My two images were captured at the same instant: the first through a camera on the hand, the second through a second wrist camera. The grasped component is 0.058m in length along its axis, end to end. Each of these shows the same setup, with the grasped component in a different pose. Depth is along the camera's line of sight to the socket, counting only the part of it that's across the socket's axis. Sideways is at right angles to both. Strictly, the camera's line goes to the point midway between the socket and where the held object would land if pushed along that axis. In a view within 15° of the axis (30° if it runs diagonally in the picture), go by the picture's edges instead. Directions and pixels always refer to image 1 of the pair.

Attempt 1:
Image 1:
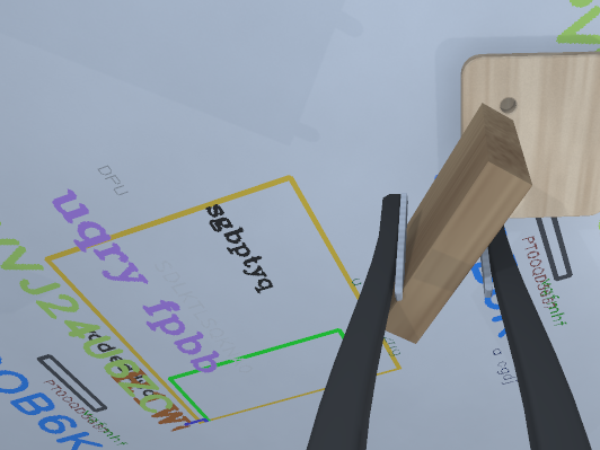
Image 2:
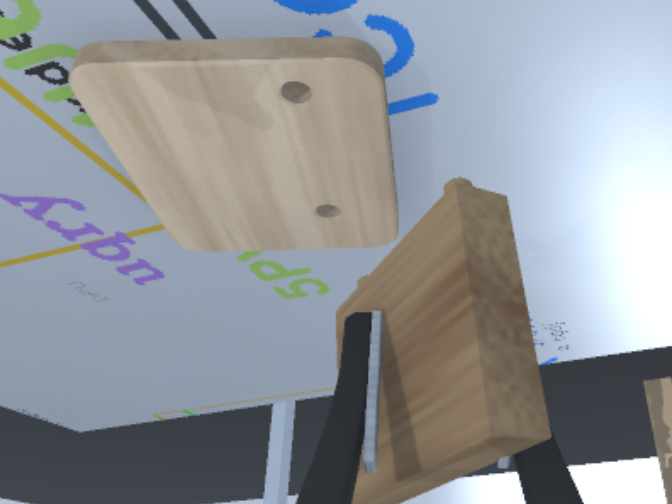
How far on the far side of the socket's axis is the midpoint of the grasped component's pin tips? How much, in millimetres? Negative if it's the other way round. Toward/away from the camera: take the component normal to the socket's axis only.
-8.8

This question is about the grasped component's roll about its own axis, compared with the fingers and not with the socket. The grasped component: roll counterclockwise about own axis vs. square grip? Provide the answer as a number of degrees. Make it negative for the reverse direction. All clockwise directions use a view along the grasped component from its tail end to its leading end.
-30

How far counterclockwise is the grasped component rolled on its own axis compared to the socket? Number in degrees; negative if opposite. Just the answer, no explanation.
-30

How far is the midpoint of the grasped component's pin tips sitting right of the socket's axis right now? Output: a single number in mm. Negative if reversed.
-22.7

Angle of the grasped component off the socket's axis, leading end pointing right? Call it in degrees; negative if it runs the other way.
+4
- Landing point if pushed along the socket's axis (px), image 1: (452, 150)
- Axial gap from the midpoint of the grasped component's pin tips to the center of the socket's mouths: 22.1 mm

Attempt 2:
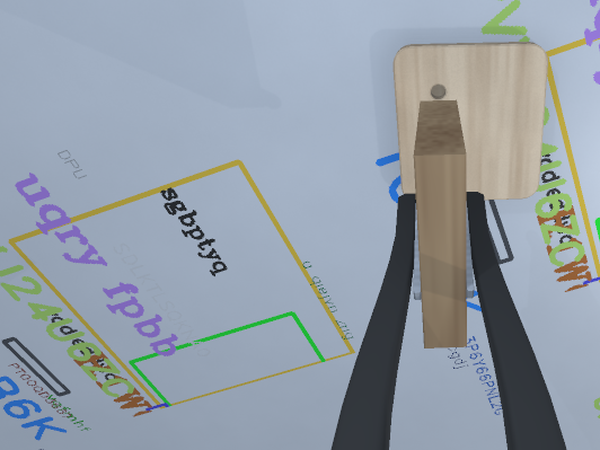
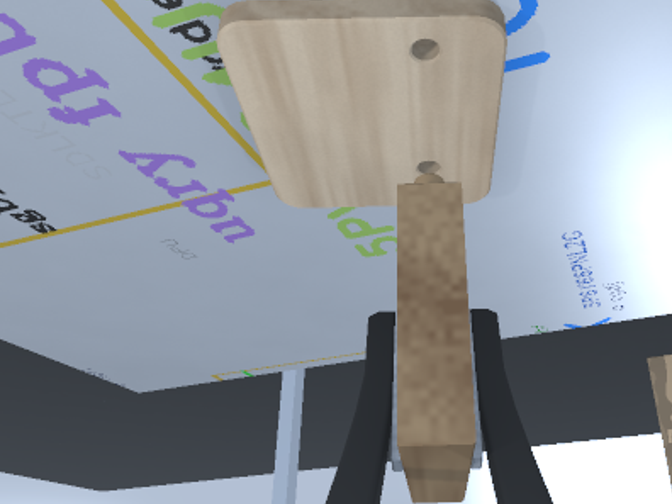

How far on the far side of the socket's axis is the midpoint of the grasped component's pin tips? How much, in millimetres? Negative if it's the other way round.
0.0

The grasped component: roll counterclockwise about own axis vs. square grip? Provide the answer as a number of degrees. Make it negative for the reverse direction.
0

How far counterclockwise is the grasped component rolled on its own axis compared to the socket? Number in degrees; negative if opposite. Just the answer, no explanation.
0

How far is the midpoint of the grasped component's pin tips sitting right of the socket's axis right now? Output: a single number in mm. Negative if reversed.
0.0

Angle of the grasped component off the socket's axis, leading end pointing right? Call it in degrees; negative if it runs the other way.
0
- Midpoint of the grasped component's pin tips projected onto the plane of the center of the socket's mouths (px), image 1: (439, 140)
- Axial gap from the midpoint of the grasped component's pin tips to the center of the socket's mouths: 38.1 mm

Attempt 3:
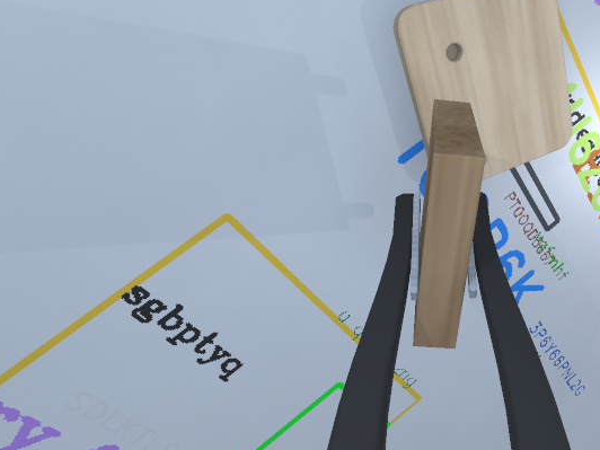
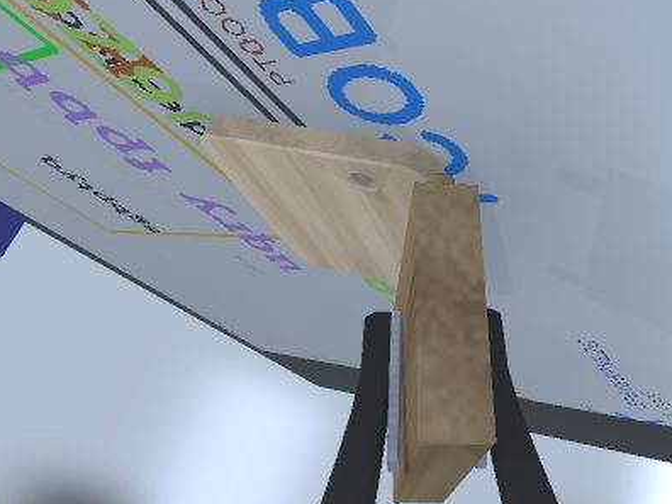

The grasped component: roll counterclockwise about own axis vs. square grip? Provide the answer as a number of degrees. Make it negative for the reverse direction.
-7

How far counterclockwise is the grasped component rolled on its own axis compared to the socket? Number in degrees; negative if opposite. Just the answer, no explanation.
-19

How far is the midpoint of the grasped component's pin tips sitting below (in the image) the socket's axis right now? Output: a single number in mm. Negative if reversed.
+27.4

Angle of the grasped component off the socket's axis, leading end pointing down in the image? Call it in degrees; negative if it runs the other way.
-16
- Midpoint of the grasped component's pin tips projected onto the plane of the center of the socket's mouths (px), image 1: (434, 167)
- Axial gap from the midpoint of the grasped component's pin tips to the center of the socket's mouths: 9.2 mm

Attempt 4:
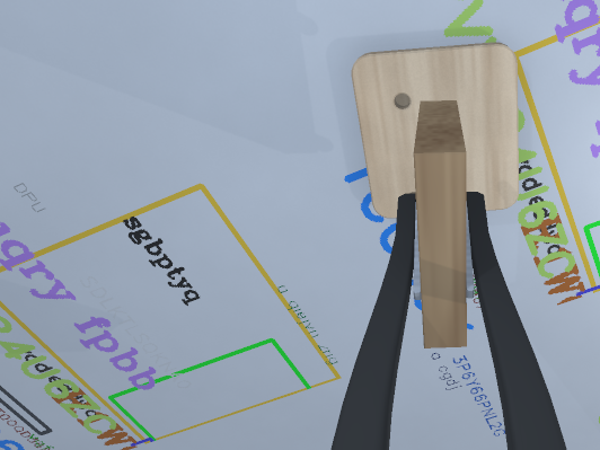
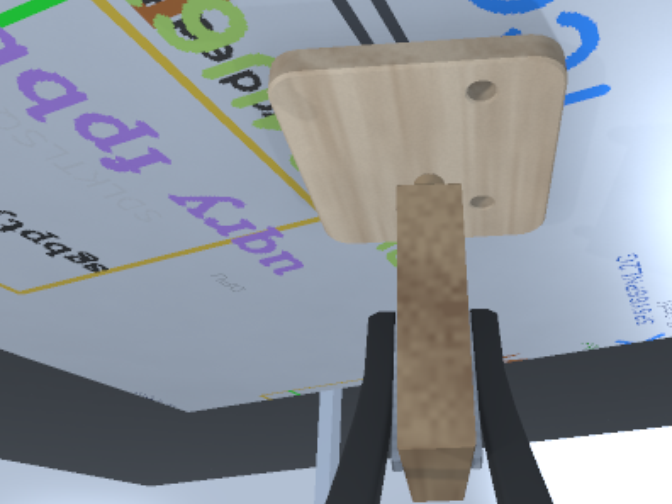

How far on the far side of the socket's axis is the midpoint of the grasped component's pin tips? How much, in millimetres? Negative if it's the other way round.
-1.3

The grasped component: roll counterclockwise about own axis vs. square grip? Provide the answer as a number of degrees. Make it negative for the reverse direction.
0

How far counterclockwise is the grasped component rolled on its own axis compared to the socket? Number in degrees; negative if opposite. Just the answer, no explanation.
-3

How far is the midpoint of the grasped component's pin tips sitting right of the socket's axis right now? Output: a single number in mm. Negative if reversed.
+14.2

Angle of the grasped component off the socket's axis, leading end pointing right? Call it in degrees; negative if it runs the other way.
0
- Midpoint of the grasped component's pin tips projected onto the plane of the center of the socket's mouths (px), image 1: (440, 152)
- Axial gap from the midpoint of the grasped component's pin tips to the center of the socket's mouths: 24.5 mm

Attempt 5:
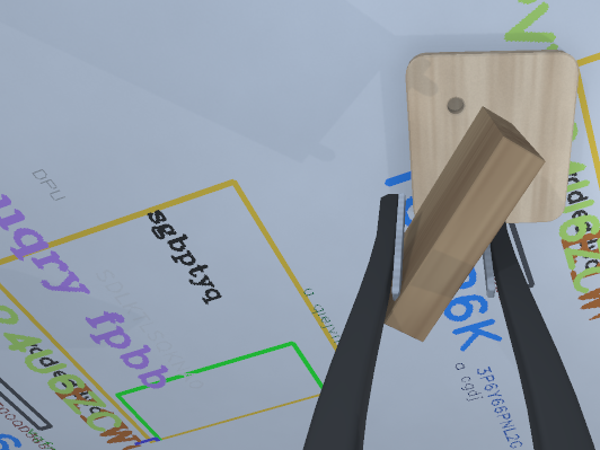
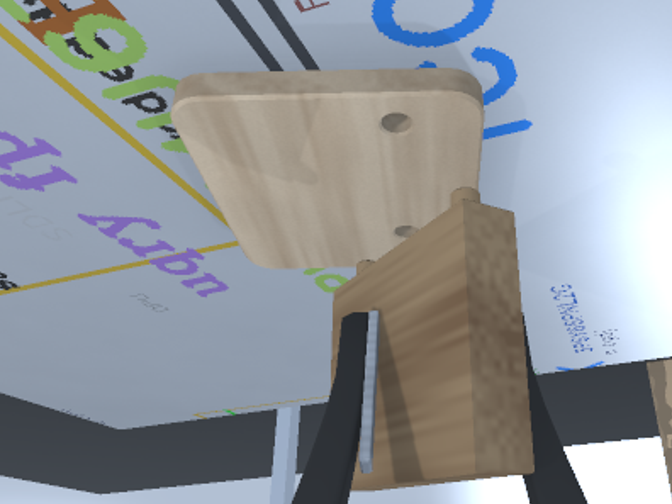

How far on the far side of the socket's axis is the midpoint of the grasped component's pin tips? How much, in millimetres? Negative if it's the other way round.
+2.1

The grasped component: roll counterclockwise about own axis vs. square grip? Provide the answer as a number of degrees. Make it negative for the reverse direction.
-32

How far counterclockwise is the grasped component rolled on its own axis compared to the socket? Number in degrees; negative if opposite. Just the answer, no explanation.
-32

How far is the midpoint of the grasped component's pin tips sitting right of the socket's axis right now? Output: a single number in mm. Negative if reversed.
-2.4
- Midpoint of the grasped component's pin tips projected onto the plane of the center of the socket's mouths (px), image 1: (451, 164)
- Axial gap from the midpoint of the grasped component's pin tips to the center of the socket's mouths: 15.5 mm
